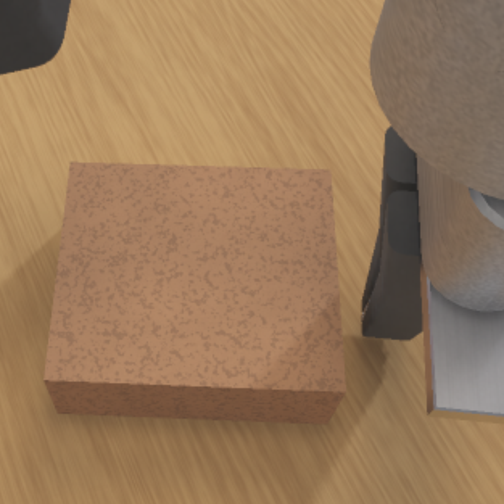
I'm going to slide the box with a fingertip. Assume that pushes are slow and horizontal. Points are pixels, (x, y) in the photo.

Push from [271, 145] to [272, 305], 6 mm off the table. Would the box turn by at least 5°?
Yes.

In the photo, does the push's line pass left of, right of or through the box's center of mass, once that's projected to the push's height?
Right of it

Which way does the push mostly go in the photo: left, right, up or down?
down
